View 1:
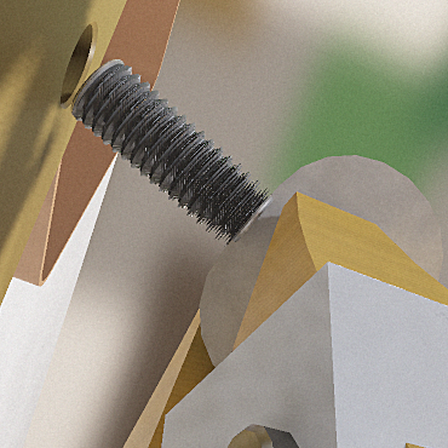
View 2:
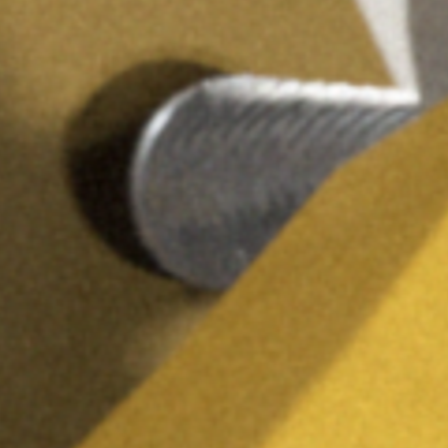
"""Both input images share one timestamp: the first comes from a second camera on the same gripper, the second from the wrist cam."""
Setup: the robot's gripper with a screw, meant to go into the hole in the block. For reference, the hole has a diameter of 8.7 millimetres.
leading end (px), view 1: (95, 87)
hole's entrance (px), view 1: (79, 65)
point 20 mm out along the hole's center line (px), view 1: (258, 139)
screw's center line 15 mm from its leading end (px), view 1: (205, 181)
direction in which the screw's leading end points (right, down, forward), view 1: [-0.76, -0.65, -0.03]
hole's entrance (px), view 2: (188, 166)
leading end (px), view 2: (230, 181)
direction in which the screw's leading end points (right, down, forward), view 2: [-0.61, -0.06, 0.79]
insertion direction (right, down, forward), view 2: [-0.56, 0.29, 0.78]
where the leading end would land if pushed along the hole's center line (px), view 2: (208, 197)
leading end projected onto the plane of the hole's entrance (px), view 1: (75, 78)

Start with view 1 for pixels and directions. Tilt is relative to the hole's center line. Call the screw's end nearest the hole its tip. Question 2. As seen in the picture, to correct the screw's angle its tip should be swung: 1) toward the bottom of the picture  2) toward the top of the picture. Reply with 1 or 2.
1

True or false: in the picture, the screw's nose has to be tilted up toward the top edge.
False

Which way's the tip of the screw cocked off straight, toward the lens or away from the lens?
Away

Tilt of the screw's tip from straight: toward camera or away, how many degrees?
Away, 9°

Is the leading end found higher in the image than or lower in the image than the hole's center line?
lower
